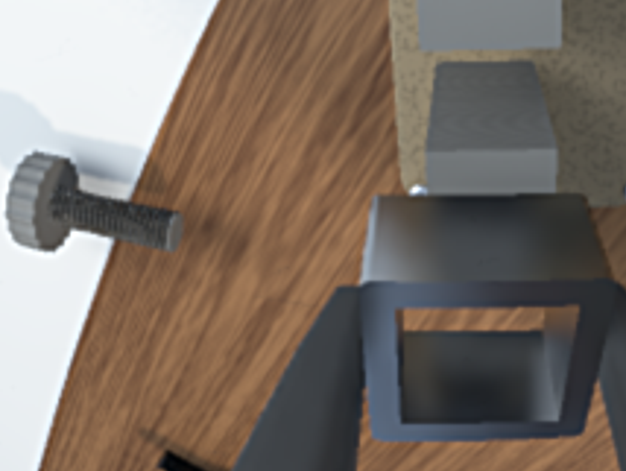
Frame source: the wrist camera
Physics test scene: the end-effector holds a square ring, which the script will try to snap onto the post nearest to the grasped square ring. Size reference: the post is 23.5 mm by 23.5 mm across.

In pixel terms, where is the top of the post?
(491,207)

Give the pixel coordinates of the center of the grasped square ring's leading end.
(476,278)

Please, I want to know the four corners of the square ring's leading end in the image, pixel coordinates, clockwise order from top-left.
(369,192), (588,191), (564,346), (379,349)

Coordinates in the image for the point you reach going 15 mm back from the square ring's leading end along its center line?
(481,340)

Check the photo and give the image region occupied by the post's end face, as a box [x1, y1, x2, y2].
[424, 149, 557, 260]

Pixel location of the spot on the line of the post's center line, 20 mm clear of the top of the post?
(495,273)

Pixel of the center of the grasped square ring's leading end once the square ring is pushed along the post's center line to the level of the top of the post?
(475,227)

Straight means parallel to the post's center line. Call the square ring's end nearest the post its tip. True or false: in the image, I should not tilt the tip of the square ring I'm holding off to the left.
True

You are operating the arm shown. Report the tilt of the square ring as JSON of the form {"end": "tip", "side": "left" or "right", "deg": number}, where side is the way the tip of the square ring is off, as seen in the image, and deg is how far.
{"end": "tip", "side": "left", "deg": 3}

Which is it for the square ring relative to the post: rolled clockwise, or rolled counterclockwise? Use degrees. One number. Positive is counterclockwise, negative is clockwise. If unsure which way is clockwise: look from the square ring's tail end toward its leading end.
-3

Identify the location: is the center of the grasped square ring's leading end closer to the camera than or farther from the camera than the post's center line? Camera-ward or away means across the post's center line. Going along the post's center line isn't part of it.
farther

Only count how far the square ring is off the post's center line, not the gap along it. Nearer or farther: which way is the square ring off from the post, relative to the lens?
Farther

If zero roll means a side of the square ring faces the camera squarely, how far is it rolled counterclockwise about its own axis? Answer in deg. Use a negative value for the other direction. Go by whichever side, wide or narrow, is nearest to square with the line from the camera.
-6

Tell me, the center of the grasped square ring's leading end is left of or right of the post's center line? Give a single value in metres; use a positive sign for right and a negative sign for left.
-0.0031

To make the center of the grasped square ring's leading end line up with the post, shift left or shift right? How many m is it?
0.0031 m right
